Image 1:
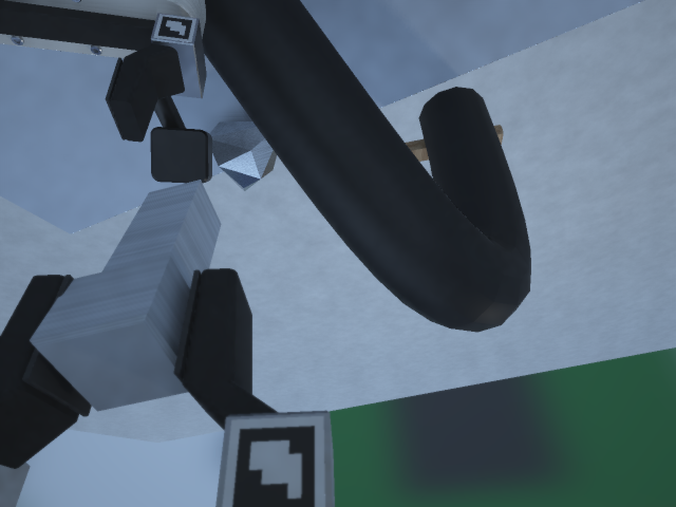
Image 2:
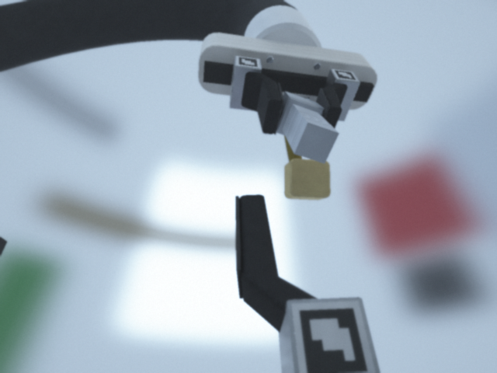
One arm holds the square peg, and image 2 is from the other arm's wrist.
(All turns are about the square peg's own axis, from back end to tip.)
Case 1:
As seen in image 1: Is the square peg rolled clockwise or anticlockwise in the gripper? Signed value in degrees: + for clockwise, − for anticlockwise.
-12
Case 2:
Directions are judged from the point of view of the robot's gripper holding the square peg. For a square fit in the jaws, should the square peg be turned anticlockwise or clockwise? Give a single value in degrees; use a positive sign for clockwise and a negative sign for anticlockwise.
12
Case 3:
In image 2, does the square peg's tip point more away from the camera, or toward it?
toward
